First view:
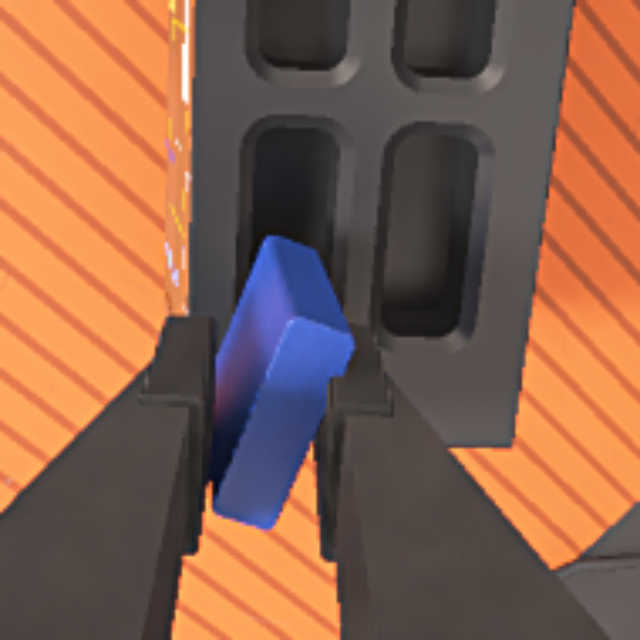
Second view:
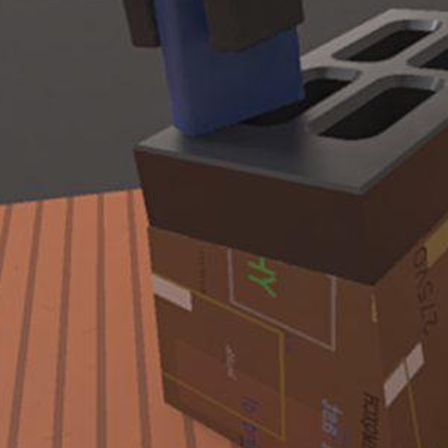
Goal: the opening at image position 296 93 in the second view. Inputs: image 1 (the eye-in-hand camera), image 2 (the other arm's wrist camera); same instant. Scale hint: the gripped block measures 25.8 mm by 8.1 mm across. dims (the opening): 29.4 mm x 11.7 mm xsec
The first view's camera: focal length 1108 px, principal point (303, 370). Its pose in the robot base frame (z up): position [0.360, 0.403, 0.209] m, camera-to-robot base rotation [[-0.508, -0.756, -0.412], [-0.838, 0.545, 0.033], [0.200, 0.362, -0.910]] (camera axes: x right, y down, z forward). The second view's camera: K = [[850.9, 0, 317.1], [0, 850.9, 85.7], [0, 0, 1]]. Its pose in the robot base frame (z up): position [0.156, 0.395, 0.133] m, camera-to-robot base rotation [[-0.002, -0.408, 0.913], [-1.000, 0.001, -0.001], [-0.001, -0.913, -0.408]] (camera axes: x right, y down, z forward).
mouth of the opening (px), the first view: (293, 237)
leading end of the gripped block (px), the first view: (260, 324)
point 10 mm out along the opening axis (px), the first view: (296, 256)
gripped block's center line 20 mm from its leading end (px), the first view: (271, 376)
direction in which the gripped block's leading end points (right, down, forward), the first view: [-0.10, -0.36, 0.93]
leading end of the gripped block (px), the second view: (240, 112)
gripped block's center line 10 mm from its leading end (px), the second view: (234, 63)
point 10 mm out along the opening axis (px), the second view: (290, 46)
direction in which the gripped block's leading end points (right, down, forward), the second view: [0.08, 0.93, 0.36]
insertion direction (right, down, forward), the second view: [0.12, 0.94, 0.33]
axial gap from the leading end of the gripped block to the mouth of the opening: 0.5 mm
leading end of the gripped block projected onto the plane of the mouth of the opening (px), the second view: (241, 114)
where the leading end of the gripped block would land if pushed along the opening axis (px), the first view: (260, 323)
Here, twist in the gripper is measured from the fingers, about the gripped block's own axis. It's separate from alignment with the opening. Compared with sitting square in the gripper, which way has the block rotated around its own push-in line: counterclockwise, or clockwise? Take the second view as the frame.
It has rotated clockwise, by 19 degrees.
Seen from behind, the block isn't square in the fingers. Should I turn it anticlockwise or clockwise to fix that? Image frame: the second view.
anticlockwise
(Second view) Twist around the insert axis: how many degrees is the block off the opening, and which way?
19°, clockwise
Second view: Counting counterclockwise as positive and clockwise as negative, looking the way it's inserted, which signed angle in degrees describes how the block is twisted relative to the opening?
-19°
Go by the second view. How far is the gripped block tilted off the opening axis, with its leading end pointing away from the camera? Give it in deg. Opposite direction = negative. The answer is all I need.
2
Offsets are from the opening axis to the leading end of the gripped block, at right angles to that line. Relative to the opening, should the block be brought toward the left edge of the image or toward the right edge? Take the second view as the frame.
It should be brought toward the right edge.
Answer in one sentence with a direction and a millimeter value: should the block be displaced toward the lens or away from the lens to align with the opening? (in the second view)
It should be displaced 7.0 mm away from the lens.
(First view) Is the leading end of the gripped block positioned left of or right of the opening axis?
left
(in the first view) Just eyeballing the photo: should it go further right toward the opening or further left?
It should go further right.
